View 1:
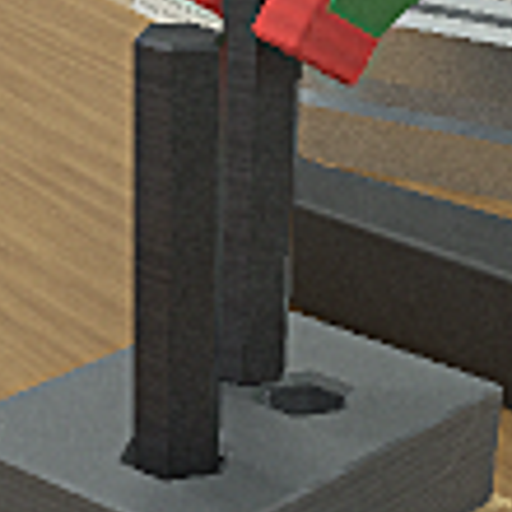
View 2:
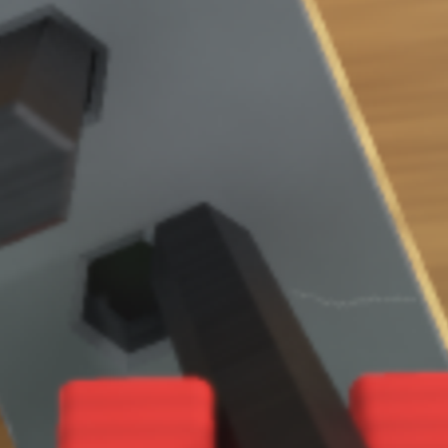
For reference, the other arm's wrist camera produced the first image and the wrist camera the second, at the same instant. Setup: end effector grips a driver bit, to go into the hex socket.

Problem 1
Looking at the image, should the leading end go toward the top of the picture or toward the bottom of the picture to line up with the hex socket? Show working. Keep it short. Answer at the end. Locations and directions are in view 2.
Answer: Leading end at [198, 252], hex socket at [135, 299]
Gap along the axis ≈ 0.6 mm
Pushed straight in, it lands at [198, 250]
Its miss has a component of 49.4 px toward the top of the picture
Scale that way ≈ 13.39 px/mm
Offset = 49.4 / 13.39 = 3.7 mm
Answer: down

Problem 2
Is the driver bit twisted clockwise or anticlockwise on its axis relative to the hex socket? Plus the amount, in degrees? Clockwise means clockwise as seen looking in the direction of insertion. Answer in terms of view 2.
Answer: anticlockwise, 2 degrees

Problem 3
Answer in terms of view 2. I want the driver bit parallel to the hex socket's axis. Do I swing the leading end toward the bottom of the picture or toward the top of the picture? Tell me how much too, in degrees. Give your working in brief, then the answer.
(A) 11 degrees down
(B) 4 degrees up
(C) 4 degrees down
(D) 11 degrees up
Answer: Leading end at [198, 252]
30 mm back along its center line: [269, 413]
If it were straight, that would be at [218, 378]
The difference has a component of 35.7 px toward the bottom of the picture
At about 17.25 px/mm, that's 35.7 / 17.25 = 2.1 mm
Its tail end leans asin(2.1 / 30) = 4° that way, so its leading end points toward the top of the picture
Answer: C

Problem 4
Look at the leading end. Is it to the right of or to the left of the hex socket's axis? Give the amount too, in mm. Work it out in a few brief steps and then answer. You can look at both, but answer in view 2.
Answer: Leading end at [198, 252], hex socket at [135, 299]
Gap along the axis ≈ 0.6 mm
Pushed straight in, it lands at [198, 250]
Its miss has a component of 62.0 px to the right
Scale that way ≈ 13.64 px/mm
Offset = 62.0 / 13.64 = 4.5 mm
Answer: right, 4.5 mm
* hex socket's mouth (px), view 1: [303, 393]
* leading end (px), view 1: [246, 375]
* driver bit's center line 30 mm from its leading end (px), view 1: [261, 54]
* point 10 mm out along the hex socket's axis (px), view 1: [307, 294]
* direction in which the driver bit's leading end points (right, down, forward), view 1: [-0.06, 0.91, 0.41]
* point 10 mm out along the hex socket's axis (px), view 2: [136, 338]
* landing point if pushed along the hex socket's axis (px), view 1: [246, 381]

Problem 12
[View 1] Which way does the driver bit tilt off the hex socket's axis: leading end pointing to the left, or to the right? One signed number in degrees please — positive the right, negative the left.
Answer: -1

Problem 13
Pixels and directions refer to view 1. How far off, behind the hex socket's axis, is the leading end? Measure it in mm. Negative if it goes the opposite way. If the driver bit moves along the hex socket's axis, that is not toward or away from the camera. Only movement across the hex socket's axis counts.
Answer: 2.2

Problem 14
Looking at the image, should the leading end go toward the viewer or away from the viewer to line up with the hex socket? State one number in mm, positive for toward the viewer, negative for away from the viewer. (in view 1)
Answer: 2.2
